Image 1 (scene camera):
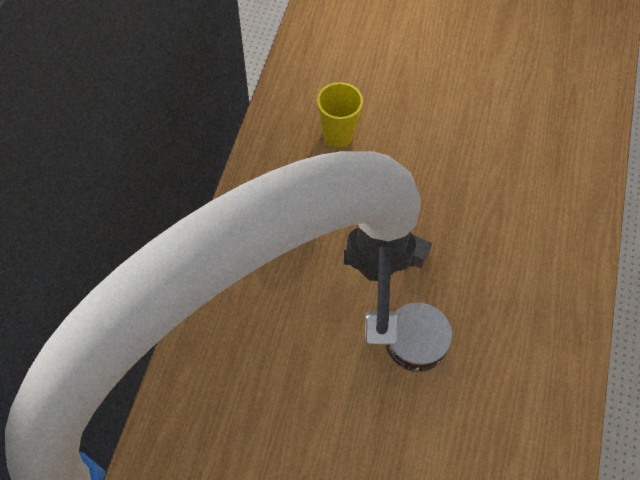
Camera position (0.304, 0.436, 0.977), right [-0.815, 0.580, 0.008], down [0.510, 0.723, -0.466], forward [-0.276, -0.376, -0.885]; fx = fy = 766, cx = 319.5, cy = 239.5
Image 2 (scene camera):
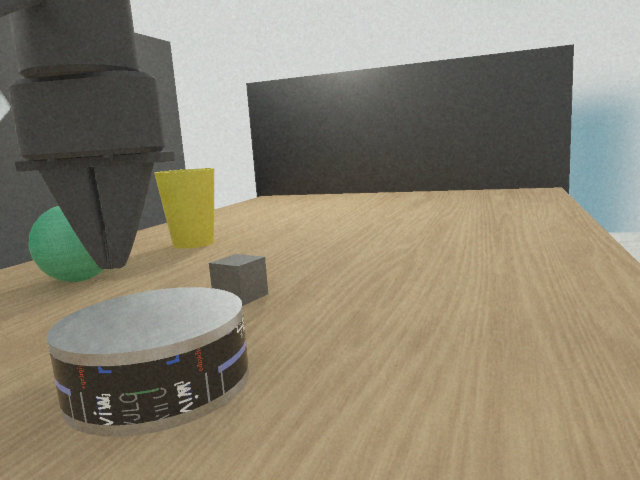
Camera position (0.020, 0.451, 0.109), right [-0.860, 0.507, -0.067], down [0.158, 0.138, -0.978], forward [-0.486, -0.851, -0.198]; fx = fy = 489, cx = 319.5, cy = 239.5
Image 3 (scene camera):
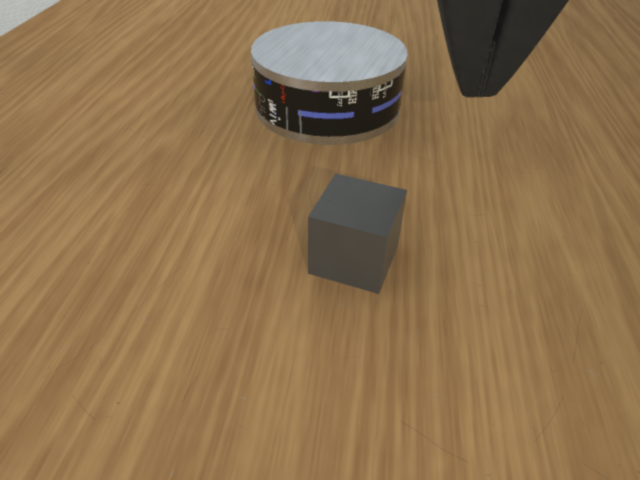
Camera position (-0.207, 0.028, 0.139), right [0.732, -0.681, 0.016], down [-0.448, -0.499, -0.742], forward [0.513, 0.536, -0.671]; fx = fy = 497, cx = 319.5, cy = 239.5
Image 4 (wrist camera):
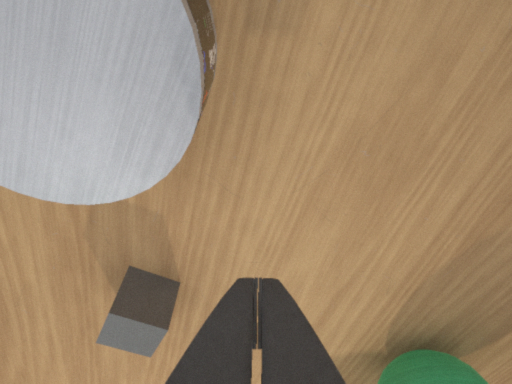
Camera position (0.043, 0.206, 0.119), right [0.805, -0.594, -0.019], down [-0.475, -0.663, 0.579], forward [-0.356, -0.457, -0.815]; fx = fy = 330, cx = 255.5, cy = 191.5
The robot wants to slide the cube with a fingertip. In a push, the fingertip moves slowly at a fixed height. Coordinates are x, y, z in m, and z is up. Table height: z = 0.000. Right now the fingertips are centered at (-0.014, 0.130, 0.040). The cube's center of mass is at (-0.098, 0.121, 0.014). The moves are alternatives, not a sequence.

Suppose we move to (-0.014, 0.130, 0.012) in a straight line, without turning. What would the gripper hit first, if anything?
Nothing

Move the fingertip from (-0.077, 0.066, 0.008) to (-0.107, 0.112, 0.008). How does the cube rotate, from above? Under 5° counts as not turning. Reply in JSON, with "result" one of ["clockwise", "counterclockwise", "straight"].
{"result": "clockwise"}

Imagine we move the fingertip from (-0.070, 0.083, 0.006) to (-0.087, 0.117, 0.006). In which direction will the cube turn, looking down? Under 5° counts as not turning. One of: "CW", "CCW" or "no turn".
CCW

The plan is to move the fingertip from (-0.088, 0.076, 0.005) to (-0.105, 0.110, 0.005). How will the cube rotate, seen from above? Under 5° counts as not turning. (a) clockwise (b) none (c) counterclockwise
a

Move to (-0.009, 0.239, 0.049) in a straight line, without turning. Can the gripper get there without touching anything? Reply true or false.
true

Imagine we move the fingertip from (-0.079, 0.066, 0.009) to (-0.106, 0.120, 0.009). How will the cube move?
It slides, and turns clockwise by about 65° (seen from above).
